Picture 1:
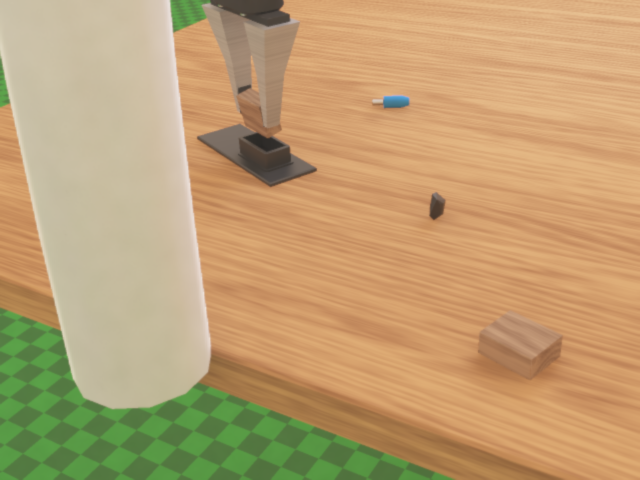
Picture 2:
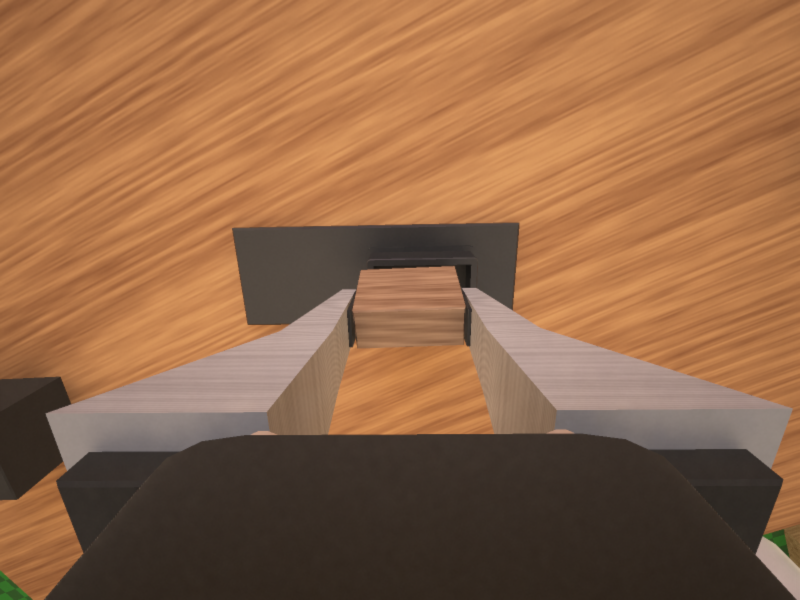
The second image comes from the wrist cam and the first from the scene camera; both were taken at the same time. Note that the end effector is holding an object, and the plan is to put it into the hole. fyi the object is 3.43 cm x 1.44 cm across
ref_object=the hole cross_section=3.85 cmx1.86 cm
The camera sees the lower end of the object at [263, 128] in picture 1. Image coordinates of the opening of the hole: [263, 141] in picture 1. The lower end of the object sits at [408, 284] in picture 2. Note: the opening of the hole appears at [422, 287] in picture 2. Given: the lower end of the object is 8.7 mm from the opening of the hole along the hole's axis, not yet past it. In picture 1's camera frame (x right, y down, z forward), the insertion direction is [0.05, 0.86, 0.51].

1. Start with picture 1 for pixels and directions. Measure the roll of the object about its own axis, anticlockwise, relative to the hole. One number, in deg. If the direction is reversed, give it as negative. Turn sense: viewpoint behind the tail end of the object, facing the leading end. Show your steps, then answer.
Across its leading end, its midline runs from [256, 132] to [270, 124]
Matched to the hole, that would run from [256, 131] to [270, 124]
So it's rolled about 1° anticlockwise
Final answer: +1
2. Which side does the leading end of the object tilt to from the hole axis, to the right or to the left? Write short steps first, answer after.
Leading end at [263, 128]
20 mm back along its center line: [257, 107]
If it were straight, that would be at [261, 105]
The difference has a component of 4.4 px to the left
At about 1.24 px/mm, that's 4.4 / 1.24 = 3.5 mm
Its tail end leans asin(3.5 / 20) = 10° that way, so its leading end points to the right
Final answer: right
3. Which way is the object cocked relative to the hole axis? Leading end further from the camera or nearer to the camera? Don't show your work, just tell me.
further
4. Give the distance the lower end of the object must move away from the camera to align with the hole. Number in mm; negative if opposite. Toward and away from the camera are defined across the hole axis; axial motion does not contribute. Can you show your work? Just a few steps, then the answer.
Picture 1: leading end at [263, 128], hole at [263, 141]
Picture 2: leading end at [408, 284], hole at [422, 287]
Let g be the gap along the axis, d the offset away from picture 1's camera, and s the offset to the right in picture 1
s ≈ 0.6 mm
In picture 1 it looks 10.7 mm out along the axis: 0.92 g + 0.4 d = 10.7
In picture 2 it looks -5.1 mm across the axis (right is positive): -0.8 d + 0.6 s = -5.1
Solving: g = 8.7 mm, d = 6.8 mm
Final answer: -6.8
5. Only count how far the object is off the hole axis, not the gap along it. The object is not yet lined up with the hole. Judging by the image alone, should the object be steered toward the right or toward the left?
Toward the left
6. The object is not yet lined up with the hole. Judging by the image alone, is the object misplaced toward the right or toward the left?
Toward the right
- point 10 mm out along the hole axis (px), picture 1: [262, 130]
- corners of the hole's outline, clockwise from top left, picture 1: [242, 137], [261, 131], [286, 145], [266, 152]
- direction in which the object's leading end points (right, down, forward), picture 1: [0.21, 0.77, 0.60]
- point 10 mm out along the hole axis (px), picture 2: [423, 295]
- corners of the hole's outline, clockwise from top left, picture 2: [373, 266], [471, 264], [469, 309], [375, 310]
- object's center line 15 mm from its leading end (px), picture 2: [408, 305]
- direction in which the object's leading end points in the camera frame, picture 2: [0.00, -0.51, 0.86]
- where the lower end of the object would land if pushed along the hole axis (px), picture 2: [408, 278]
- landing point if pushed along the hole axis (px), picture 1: [264, 138]
